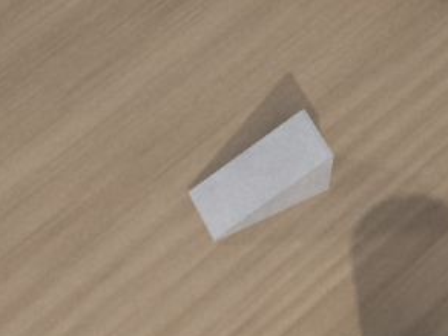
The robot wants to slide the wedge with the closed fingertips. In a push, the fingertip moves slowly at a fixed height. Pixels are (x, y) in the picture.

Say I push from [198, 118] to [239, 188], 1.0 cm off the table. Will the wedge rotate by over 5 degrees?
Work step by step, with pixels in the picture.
In the picture, it goes mostly down.
The center of mass is at [274, 173].
The push's line passes left of the center of mass.
Pushing down, left of the center of mass, turns it counterclockwise.
Answer: Yes
